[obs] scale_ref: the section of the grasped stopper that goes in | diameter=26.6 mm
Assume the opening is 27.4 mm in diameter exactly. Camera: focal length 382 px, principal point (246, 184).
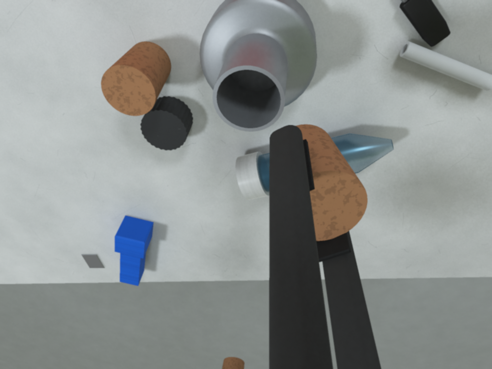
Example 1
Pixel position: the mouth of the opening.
(248, 100)
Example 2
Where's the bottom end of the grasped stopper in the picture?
(302, 152)
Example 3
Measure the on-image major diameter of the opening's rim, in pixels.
64 px
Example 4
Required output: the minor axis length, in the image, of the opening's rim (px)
58 px
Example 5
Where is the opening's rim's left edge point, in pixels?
(216, 97)
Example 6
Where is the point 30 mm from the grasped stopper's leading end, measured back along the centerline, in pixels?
(319, 196)
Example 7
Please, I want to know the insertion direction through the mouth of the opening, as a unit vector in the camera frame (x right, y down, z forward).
[0.11, -0.64, 0.76]
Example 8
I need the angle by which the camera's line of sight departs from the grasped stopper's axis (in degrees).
31°
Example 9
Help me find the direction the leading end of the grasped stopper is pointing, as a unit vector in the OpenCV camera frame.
[-0.07, -0.55, 0.83]
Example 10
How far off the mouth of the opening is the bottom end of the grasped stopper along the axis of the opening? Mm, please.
19 mm
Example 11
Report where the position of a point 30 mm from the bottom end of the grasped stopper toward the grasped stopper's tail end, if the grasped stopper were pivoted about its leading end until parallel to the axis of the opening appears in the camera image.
(302, 203)
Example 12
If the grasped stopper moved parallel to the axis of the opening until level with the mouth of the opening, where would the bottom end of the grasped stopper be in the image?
(302, 127)
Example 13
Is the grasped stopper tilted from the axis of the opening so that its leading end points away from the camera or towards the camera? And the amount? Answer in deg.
away, 7°
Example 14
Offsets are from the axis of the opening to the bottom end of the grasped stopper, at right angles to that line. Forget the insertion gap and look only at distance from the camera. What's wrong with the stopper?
Too far from the camera.
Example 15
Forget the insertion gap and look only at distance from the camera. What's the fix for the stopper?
Move it toward the camera.
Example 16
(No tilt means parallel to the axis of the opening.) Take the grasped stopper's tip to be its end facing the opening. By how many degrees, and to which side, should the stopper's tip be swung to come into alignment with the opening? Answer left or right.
10 degrees, right
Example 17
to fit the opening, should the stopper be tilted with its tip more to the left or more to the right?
right
